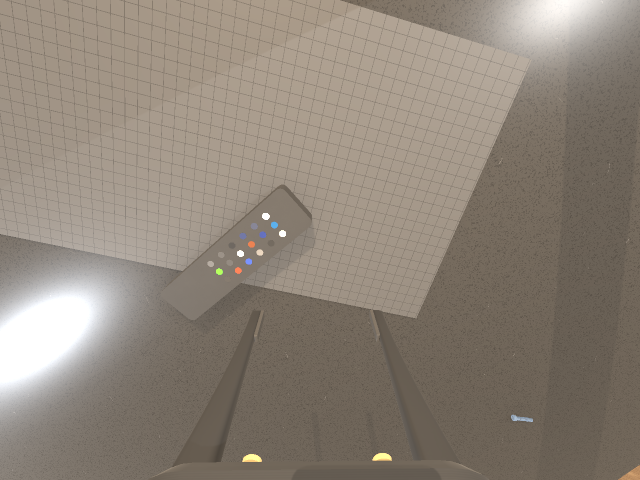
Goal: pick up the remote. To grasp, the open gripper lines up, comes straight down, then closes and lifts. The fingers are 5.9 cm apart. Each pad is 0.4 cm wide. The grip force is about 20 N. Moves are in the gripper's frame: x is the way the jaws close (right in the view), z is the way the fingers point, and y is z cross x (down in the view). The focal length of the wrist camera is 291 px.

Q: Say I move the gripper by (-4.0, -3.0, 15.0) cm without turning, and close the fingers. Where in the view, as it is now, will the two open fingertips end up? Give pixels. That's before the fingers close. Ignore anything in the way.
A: (247, 197) and (306, 197)

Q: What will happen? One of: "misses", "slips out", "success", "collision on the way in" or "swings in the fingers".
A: slips out

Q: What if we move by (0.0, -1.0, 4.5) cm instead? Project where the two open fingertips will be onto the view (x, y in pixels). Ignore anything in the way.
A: (274, 261) and (359, 261)

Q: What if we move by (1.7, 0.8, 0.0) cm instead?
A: (296, 324) and (398, 324)
